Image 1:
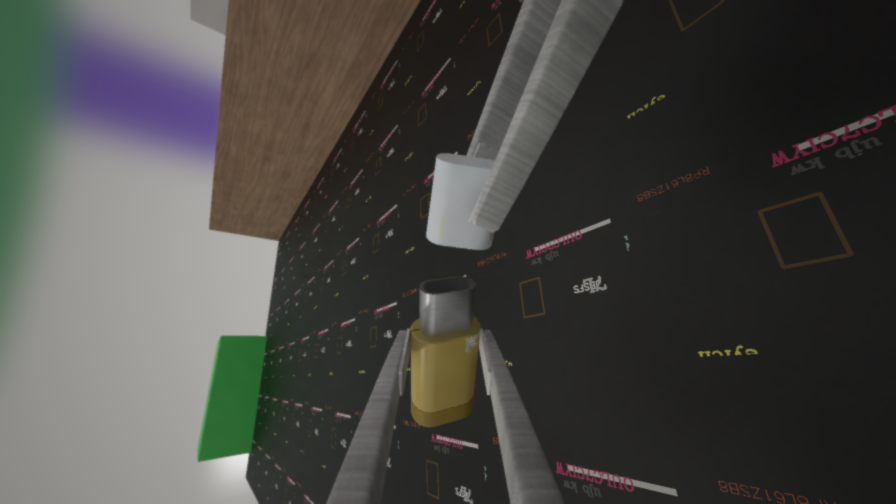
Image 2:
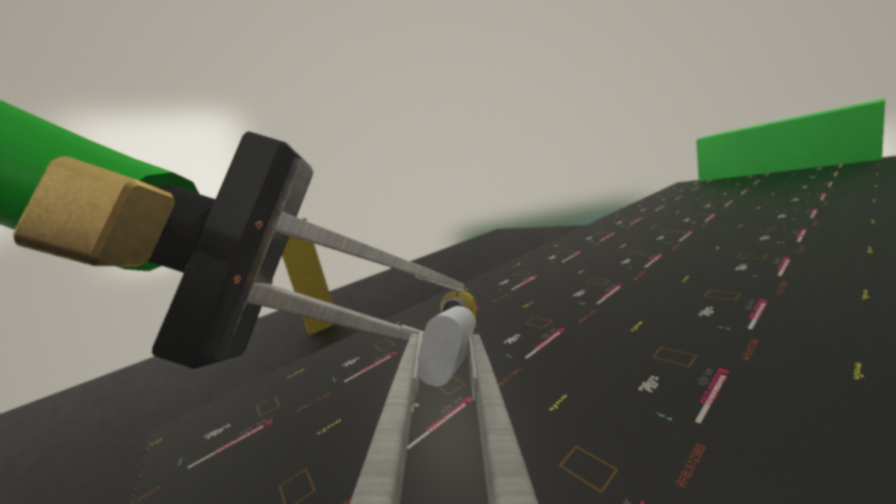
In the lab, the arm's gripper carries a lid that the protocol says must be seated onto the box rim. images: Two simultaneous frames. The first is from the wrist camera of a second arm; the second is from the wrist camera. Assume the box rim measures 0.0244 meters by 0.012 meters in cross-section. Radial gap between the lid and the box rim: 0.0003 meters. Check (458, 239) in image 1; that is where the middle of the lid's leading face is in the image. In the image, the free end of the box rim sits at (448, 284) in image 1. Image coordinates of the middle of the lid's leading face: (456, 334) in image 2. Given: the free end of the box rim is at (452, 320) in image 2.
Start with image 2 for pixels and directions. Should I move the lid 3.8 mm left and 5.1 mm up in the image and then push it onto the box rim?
No. Swing the lid's tail end 6.7 degrees right and 4.3 degrees up in the image, pivoting on its leading end. Roll it 17.9 degrees counterclockwise, as seen from its tail end. Then make that move, and slide it straight on.

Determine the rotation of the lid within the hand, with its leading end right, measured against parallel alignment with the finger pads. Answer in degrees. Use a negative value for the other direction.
14.3

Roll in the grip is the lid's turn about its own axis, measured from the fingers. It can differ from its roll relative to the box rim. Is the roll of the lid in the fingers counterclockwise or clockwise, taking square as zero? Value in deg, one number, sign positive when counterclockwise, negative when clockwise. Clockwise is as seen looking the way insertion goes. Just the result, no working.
-15.5
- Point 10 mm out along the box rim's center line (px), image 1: (449, 263)
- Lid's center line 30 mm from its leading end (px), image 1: (472, 168)
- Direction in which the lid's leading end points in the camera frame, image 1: [-0.15, 0.86, 0.49]
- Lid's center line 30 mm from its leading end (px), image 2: (440, 349)
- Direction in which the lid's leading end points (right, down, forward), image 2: [0.24, 0.06, 0.97]
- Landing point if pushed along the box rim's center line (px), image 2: (460, 330)
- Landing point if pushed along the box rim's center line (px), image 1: (456, 279)

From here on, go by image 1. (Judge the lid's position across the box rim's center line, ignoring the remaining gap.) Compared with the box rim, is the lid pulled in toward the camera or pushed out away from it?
Pushed out
